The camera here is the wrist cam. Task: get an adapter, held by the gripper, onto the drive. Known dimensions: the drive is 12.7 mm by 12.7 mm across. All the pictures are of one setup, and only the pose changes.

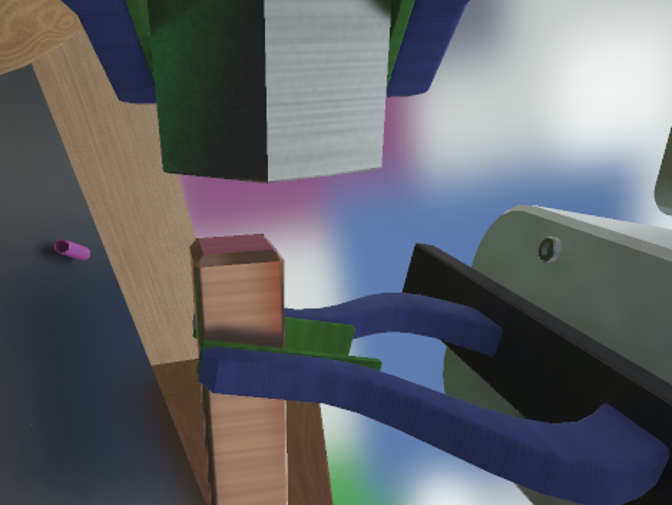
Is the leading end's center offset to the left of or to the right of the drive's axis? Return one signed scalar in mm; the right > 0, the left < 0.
6

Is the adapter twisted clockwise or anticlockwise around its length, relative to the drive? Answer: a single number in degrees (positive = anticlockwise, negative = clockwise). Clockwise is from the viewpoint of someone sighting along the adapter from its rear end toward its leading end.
16.8

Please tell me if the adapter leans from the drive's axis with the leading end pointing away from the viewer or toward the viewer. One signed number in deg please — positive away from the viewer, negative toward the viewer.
2.5
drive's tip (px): (234, 243)

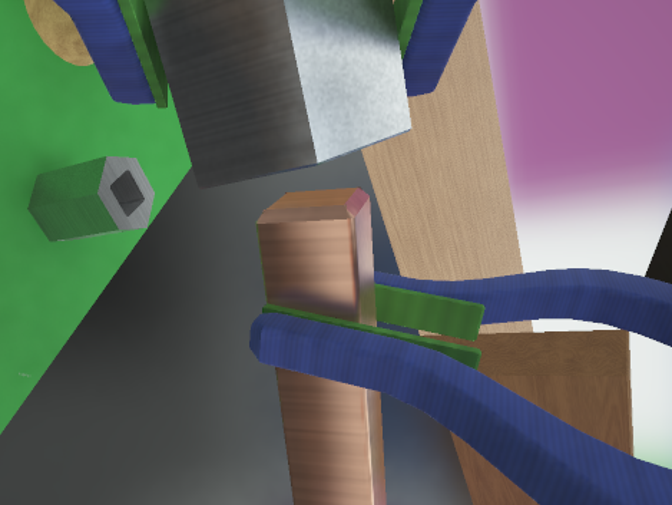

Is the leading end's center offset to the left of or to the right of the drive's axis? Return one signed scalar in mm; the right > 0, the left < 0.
-2

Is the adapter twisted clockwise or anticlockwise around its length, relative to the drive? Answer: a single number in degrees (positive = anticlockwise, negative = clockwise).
-4.8

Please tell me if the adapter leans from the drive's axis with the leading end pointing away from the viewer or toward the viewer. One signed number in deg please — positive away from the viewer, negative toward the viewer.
-1.4
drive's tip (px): (313, 198)
